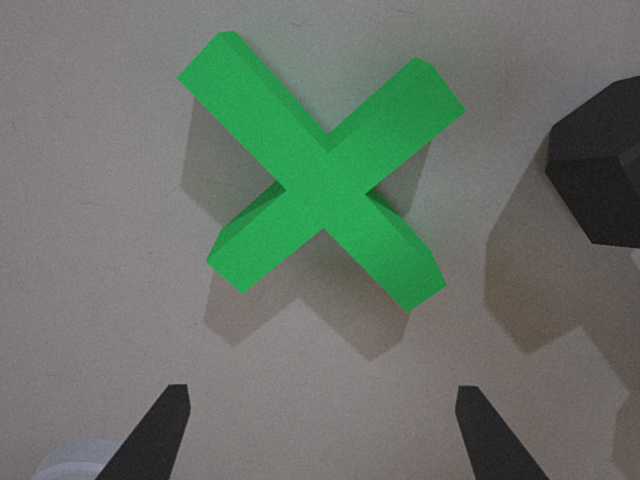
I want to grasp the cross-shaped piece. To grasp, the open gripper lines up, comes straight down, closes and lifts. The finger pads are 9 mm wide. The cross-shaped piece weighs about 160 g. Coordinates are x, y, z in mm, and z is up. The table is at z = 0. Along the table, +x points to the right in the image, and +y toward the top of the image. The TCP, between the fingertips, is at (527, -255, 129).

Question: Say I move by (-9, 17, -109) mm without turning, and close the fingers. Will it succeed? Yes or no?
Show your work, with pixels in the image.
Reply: Open fingertips: (231, 177) and (374, 177)
Their height above the table: 20 mm
Way in: a finger hits the cross-shaped piece at (378, 179).
Answer: No

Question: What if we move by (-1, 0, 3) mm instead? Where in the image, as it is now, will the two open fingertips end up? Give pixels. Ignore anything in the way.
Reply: (180, 406) and (456, 408)

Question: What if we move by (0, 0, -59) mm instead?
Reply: (234, 269) and (412, 270)

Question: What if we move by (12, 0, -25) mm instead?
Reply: (254, 329) and (475, 330)

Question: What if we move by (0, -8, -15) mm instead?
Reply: (207, 377) and (438, 378)
